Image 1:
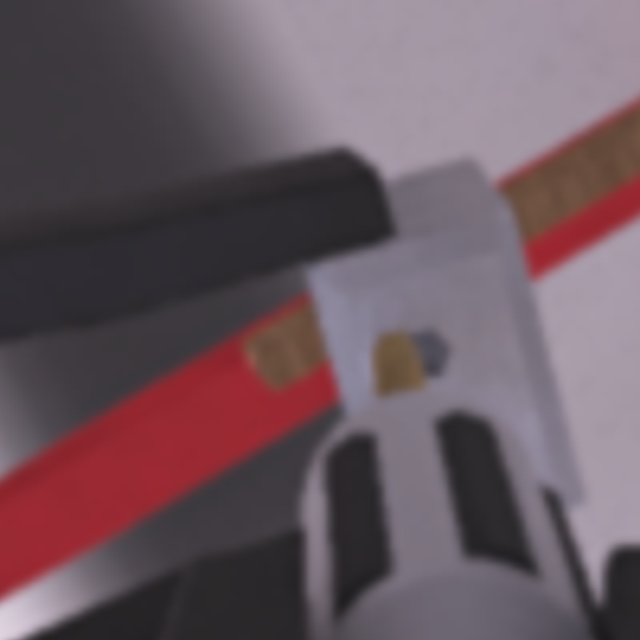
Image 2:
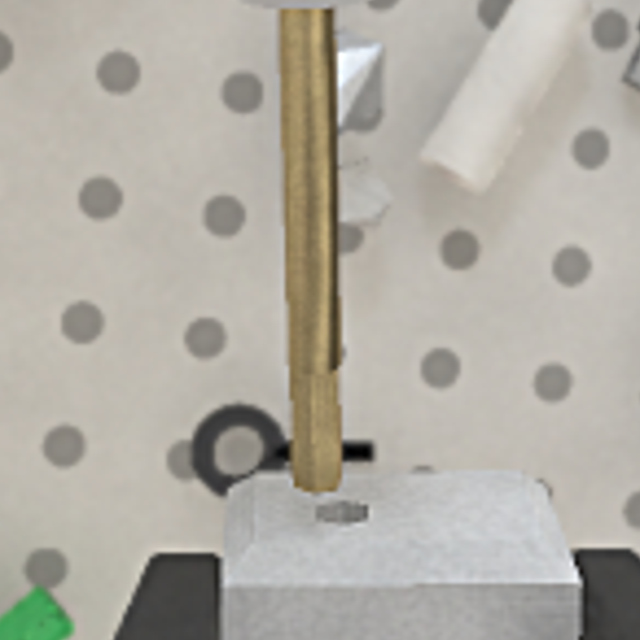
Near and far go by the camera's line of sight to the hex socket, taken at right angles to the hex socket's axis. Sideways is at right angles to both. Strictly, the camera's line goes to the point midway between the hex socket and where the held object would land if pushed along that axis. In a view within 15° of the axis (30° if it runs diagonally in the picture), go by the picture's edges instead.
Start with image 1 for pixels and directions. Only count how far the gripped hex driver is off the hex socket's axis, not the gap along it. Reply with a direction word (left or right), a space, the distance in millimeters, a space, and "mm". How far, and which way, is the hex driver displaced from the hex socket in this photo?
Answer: left 2.1 mm
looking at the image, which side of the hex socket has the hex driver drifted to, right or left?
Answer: left
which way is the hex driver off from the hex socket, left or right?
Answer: left
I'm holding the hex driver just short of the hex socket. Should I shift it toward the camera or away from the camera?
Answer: I should shift it away from the camera.
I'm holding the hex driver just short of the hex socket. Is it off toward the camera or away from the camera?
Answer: It's off toward the camera.
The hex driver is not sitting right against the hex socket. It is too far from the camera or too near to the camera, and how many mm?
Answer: Too near to the camera, by 2.3 mm.
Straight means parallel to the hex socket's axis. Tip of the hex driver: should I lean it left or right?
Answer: Left.
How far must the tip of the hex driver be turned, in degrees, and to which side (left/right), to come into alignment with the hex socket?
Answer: 3 degrees, left
